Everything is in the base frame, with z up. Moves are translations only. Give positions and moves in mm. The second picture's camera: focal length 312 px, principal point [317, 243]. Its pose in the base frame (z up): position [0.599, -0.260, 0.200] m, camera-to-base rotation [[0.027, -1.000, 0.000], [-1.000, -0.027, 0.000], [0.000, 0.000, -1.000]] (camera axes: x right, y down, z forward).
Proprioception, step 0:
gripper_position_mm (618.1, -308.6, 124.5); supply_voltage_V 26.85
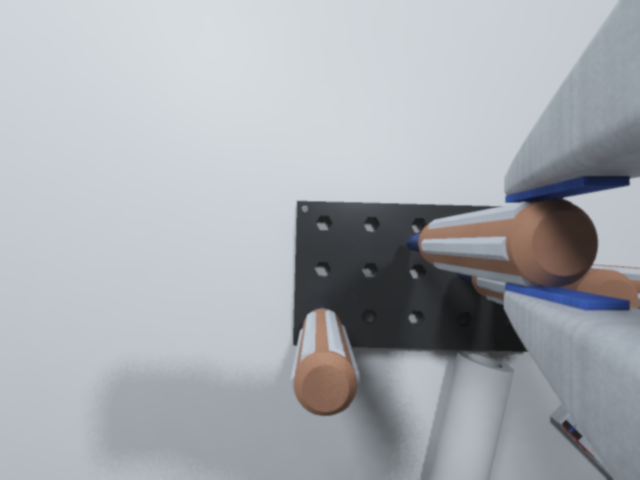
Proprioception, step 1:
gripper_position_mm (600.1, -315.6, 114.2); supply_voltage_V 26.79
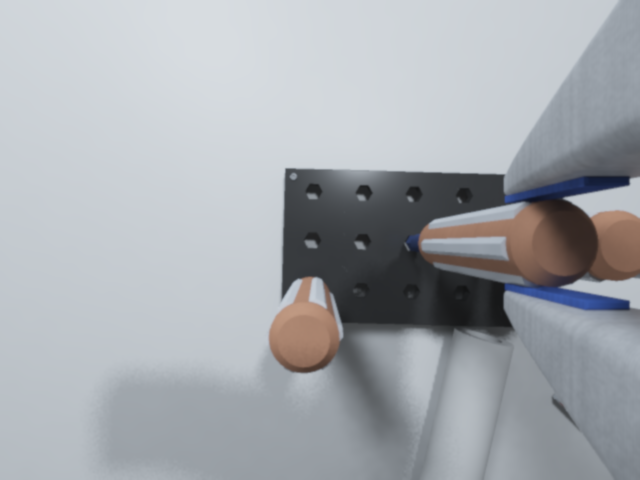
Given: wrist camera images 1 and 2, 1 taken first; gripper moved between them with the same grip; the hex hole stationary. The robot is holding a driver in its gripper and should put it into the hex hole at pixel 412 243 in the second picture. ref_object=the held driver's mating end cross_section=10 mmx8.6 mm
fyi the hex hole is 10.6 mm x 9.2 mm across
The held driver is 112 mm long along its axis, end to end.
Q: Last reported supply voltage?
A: 26.79 V

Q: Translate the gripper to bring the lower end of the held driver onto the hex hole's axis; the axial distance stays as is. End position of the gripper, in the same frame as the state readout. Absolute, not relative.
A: (600.2, -316.8, 114.2)

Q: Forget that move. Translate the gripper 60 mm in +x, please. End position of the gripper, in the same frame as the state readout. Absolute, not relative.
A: (660.1, -315.6, 114.2)

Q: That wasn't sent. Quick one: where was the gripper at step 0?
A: (618.1, -308.6, 124.5)
